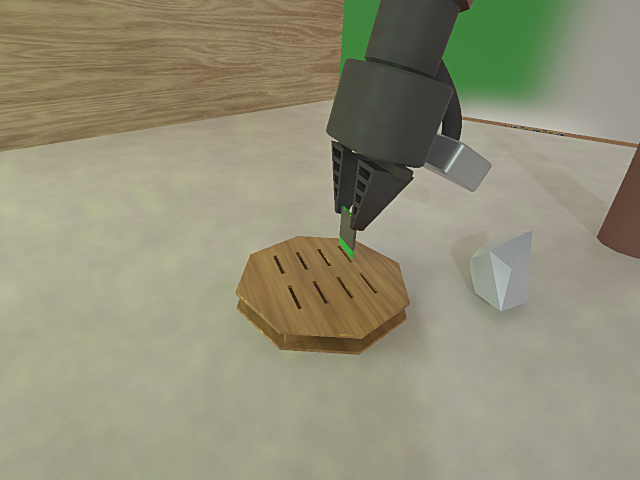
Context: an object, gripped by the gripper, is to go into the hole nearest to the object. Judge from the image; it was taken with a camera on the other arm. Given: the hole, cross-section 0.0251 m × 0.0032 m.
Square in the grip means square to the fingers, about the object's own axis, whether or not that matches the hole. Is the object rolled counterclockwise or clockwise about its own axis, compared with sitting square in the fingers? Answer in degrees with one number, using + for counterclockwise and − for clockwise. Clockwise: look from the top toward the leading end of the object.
0

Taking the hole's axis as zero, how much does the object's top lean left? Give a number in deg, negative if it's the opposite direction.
0
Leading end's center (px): [345, 250]
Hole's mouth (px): [345, 253]
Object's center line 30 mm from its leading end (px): [349, 215]
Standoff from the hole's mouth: 4 mm
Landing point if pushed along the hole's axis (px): [345, 254]
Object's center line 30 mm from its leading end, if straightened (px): [349, 215]
